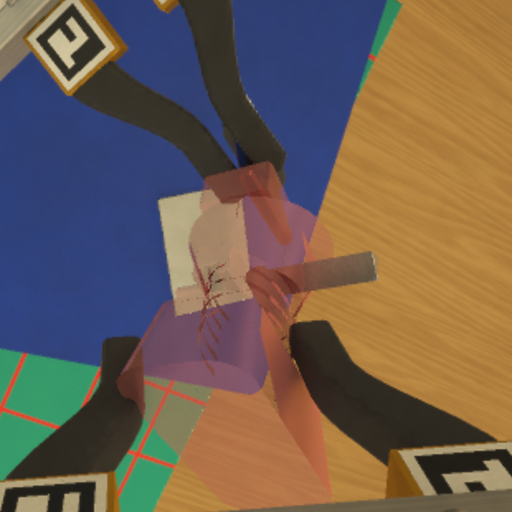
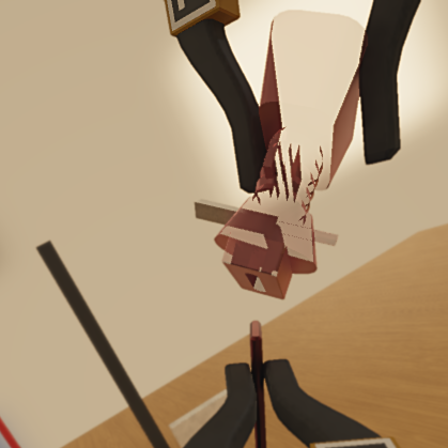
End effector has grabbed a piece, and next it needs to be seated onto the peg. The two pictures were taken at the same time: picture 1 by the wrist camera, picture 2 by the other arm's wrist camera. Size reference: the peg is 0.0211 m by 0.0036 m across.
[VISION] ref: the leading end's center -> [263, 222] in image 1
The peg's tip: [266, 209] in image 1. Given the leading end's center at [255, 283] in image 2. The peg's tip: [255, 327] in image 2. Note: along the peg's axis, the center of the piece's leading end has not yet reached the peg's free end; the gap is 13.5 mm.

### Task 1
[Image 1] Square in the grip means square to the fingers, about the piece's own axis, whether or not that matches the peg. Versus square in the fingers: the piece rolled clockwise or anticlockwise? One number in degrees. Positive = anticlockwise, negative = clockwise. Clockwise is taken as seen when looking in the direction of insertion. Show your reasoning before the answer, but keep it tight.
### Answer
Across its leading end, its midline runs from [231, 229] to [296, 215]
Square in the fingers, that would run from [229, 219] to [297, 225]
So it's rolled about 24° anticlockwise
=> 24
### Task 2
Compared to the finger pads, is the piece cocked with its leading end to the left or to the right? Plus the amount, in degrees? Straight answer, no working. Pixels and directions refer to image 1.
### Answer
Right, 14°
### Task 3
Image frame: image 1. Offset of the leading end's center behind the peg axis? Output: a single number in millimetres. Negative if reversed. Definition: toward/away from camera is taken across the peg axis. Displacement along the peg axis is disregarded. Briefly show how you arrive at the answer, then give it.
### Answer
Image 1: leading end at [263, 222], peg at [266, 209]
Image 2: leading end at [255, 283], peg at [255, 327]
Let g be the gap along the axis, d the offset away from image 1's camera, and s the offset to the right in image 1
s ≈ -1.3 mm
In image 1 it looks 2.5 mm out along the axis: 0.31 g + 0.95 d + 0.01 s = 2.5
In image 2 it looks 12.5 mm out along the axis: 0.97 g + 0.23 d + 0.08 s = 12.5
Solving: g = 13.4 mm, d = -1.7 mm
=> -1.7
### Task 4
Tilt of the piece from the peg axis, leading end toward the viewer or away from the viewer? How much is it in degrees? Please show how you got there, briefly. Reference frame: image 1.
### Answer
Leading end at [263, 222]
50 mm back along its center line: [237, 425]
If it were straight, that would be at [283, 326]
The difference has a component of 107.1 px away from the viewer
At about 5.18 px/mm, that's 107.1 / 5.18 = 20.7 mm
Its back end leans asin(20.7 / 50) = 24° that way, so its leading end points toward the viewer
=> Toward, 24°
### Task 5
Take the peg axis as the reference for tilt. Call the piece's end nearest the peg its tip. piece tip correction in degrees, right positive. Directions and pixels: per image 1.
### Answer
-13
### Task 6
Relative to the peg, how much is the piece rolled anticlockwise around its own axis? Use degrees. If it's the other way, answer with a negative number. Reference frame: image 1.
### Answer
-11
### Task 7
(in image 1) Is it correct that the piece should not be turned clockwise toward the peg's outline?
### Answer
Yes
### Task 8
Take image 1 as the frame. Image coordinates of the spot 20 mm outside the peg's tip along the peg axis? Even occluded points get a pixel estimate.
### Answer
[273, 238]
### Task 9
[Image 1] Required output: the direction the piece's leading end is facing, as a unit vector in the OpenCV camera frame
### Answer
[0.19, -0.82, 0.55]
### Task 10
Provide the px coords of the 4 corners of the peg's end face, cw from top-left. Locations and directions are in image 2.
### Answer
[252, 320], [258, 320], [258, 335], [252, 336]
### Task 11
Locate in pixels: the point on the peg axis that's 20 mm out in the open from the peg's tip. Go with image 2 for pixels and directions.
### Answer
[252, 258]
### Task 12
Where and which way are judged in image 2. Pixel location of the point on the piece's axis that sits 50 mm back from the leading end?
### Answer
[312, 108]
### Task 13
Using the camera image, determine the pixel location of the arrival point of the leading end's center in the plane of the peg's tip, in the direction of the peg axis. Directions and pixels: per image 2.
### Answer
[258, 329]
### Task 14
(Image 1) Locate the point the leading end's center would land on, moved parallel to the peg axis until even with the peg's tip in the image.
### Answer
[259, 204]
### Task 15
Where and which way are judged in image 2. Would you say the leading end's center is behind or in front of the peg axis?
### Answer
In front
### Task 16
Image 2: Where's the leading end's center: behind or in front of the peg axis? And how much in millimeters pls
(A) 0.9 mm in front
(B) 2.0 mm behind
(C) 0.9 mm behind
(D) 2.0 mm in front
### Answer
D
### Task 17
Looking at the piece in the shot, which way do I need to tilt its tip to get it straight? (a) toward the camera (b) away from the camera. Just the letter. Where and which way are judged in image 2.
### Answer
b
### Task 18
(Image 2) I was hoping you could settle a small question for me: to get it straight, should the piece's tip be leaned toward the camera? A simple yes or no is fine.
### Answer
No
